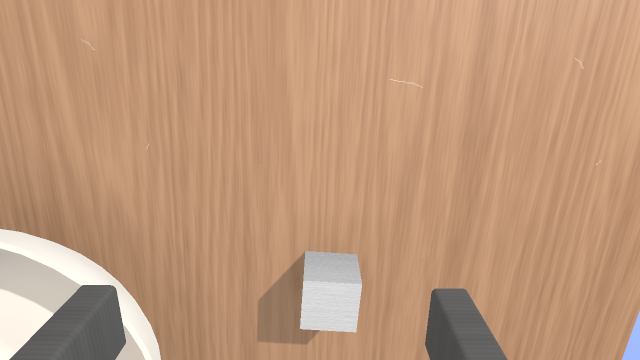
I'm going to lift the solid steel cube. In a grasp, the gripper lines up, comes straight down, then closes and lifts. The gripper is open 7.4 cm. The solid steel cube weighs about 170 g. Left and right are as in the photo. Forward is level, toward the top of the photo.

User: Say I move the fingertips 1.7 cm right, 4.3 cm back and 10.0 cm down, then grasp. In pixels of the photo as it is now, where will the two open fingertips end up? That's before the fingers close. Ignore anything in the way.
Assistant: (260, 258) and (402, 260)

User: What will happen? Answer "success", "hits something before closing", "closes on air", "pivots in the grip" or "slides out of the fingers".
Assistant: success

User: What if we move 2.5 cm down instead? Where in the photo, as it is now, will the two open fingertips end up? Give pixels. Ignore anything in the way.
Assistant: (162, 260) and (405, 262)

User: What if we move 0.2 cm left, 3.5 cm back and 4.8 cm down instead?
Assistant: (192, 308) and (383, 310)
